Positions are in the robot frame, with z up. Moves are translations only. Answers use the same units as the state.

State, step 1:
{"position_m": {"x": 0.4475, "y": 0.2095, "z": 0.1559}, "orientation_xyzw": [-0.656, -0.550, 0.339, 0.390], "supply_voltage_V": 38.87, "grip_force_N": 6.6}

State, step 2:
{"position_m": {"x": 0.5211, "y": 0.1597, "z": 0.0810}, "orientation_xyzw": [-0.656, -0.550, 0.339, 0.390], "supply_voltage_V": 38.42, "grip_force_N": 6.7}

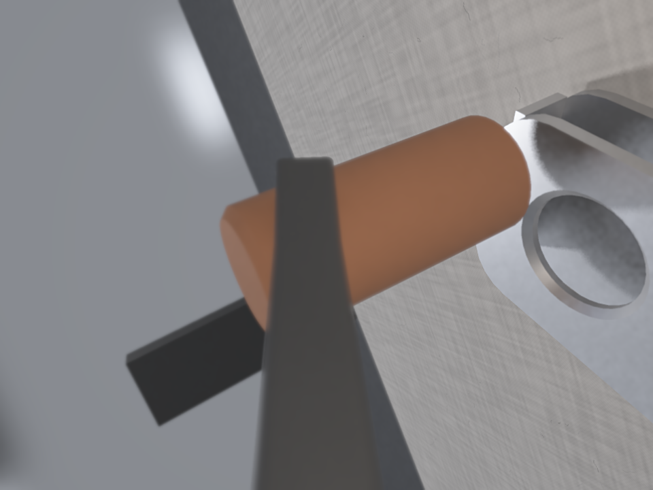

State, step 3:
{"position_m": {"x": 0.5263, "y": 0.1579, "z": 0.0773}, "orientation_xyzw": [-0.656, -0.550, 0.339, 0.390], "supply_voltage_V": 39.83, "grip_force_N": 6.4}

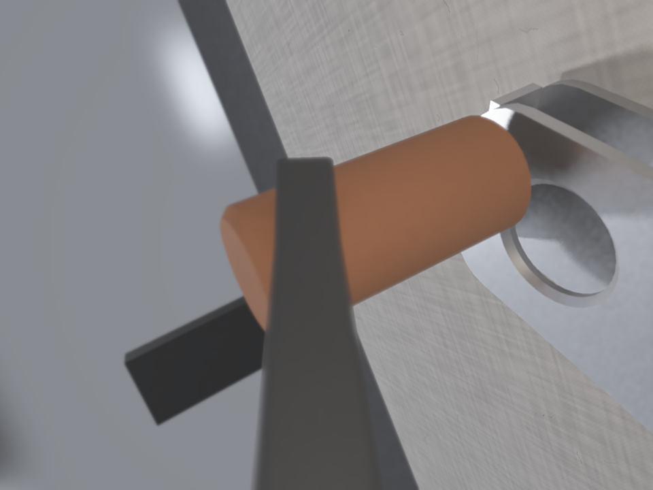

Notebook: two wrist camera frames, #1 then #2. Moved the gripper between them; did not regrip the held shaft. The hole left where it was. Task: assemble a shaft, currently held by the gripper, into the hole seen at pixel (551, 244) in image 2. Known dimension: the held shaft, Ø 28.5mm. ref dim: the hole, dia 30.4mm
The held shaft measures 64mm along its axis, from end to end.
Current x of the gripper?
0.5263 m

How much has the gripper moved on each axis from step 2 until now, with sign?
{"x": 0.0052, "y": -0.0018, "z": -0.0037}

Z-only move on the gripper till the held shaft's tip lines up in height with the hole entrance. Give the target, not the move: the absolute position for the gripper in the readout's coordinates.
{"x": 0.5263, "y": 0.1579, "z": 0.0703}

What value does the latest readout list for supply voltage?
39.83 V
